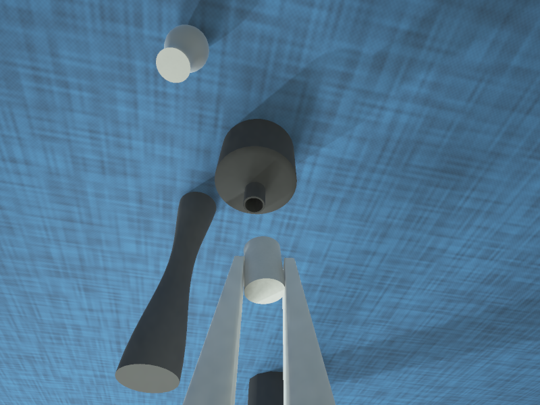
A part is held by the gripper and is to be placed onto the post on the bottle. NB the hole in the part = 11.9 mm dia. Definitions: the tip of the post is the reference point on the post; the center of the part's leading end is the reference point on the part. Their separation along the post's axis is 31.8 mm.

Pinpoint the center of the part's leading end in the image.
(262, 248)
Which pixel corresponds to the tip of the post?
(254, 205)
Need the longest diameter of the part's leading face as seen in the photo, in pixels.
36 px
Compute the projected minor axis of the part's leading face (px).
25 px
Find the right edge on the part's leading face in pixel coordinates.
(280, 248)
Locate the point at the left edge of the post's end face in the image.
(243, 204)
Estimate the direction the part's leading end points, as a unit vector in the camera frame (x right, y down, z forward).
[-0.07, -0.62, 0.78]
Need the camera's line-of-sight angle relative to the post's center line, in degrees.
38.6°
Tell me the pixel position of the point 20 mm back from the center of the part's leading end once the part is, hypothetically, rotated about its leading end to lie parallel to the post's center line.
(260, 287)
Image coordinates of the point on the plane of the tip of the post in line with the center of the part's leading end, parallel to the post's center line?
(263, 202)
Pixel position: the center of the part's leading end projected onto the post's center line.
(250, 251)
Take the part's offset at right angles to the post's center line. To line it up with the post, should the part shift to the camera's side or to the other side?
the other side
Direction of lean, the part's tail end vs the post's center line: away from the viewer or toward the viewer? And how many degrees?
Away, 0.1°
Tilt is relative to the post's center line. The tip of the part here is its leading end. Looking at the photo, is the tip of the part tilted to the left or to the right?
To the left.
